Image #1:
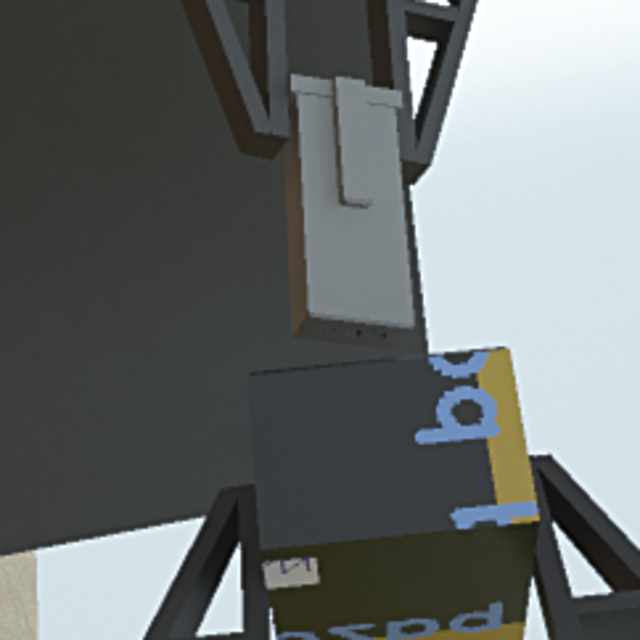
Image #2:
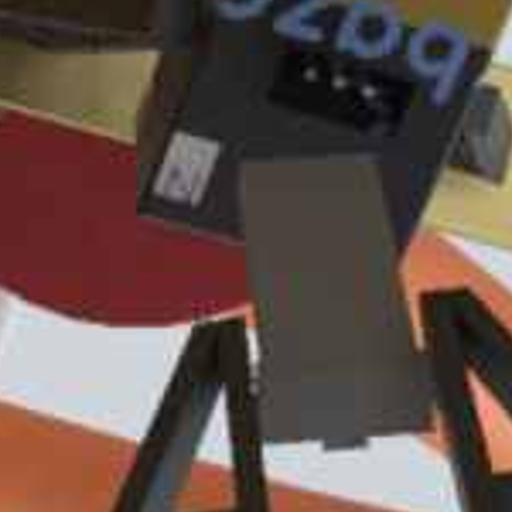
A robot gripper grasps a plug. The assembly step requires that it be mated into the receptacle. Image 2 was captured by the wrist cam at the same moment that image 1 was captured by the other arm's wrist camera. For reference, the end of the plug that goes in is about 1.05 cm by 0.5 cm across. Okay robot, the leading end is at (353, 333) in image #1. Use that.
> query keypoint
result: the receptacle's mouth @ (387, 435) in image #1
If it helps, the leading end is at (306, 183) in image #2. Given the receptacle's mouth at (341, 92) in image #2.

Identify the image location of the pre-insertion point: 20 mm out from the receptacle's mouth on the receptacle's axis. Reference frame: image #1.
(364, 247)
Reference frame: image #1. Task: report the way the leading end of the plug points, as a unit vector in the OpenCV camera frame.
[0.04, 0.79, -0.61]
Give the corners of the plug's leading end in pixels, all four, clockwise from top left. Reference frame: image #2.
(238, 160), (373, 150), (374, 205), (240, 215)
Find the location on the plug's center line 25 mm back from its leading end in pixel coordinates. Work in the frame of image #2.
(343, 388)
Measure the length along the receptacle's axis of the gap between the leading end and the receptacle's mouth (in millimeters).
9 mm
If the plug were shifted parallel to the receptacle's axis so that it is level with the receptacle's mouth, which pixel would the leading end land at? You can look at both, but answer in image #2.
(300, 122)
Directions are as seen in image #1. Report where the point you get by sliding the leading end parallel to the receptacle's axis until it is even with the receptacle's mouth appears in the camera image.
(363, 421)
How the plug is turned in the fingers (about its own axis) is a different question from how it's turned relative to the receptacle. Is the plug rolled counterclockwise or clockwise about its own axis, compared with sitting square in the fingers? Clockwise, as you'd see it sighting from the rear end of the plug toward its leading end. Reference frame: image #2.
Clockwise
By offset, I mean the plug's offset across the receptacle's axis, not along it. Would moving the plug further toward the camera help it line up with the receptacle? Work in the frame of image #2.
Yes
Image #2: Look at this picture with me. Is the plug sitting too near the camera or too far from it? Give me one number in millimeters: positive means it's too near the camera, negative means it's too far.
-2 mm
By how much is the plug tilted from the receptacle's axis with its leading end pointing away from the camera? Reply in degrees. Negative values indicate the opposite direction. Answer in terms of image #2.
-1.0
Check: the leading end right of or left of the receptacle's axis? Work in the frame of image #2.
Left
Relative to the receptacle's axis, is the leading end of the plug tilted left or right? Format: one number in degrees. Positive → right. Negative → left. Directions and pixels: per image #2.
-2.3
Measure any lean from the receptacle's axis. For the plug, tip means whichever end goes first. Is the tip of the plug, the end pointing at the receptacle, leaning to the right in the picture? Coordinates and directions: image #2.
No
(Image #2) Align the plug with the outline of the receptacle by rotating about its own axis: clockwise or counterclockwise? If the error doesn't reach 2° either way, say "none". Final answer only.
Clockwise
